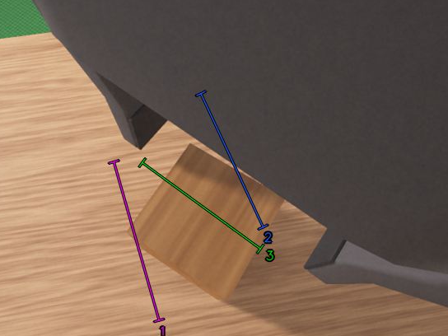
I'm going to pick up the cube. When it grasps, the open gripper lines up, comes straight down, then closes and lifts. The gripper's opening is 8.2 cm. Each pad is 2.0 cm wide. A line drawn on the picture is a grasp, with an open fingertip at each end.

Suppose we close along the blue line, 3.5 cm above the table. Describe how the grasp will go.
A finger hits the cube on the way in.
